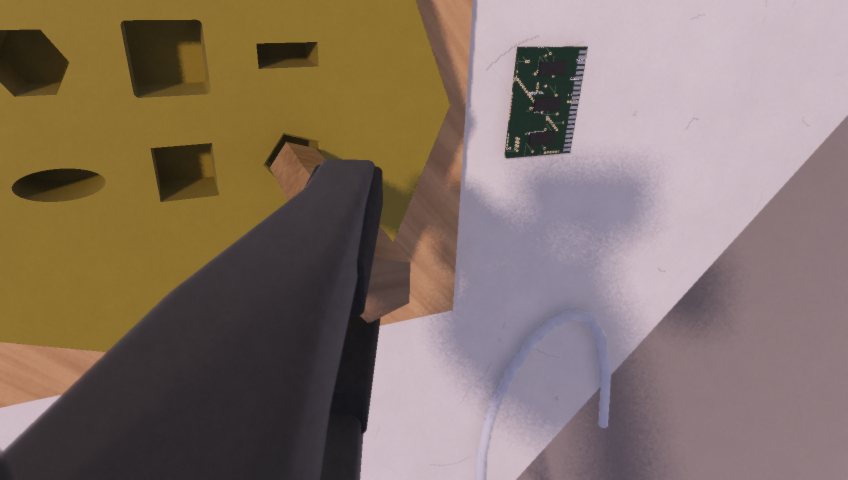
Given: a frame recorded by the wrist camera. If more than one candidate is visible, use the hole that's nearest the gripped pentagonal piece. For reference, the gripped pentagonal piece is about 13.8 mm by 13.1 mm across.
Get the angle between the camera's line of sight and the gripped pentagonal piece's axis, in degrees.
22
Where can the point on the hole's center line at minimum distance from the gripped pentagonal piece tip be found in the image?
(299, 166)
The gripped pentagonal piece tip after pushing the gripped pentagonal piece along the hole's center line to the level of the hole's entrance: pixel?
(292, 160)
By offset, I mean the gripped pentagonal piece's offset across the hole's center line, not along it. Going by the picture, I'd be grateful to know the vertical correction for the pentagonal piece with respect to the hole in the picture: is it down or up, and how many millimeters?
Down, 0.7 mm
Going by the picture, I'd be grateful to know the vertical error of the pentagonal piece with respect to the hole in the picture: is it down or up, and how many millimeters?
Up, 0.7 mm
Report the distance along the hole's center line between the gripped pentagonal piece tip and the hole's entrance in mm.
4.6 mm
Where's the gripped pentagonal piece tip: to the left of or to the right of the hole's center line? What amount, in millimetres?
0.9 mm left
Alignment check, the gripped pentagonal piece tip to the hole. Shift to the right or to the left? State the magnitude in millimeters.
0.9 mm right
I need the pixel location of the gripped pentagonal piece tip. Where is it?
(296, 165)
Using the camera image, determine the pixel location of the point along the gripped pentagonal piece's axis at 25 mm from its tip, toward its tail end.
(317, 197)
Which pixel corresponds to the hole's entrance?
(295, 161)
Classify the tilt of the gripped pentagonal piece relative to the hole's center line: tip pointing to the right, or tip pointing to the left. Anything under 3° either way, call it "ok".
ok
